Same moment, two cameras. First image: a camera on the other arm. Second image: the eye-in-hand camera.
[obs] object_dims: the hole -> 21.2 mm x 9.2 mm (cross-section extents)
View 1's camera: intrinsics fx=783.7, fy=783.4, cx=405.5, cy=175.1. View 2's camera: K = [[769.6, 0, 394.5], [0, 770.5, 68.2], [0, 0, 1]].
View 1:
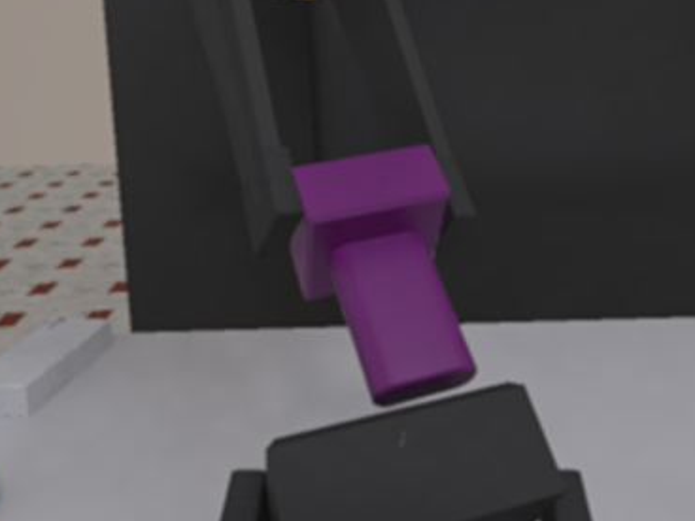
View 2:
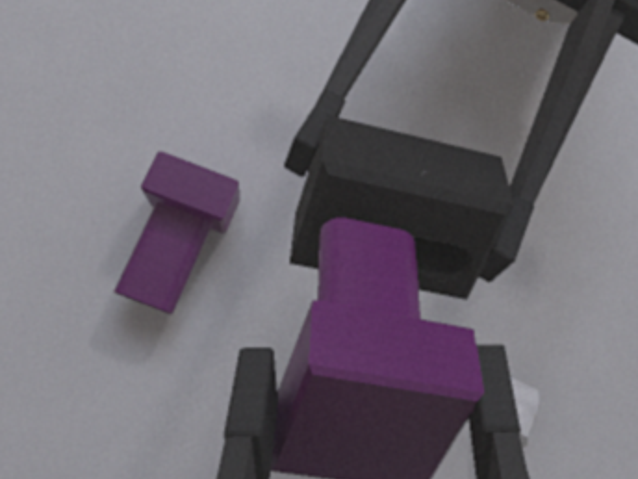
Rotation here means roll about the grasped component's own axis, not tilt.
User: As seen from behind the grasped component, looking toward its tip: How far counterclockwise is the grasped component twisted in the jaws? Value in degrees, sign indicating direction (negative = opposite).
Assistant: -17

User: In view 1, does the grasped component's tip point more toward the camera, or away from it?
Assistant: Toward

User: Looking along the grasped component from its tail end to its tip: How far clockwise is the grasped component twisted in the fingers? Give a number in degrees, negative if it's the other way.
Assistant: 17

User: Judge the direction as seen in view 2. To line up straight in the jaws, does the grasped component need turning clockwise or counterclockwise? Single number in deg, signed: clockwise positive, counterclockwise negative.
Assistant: -17
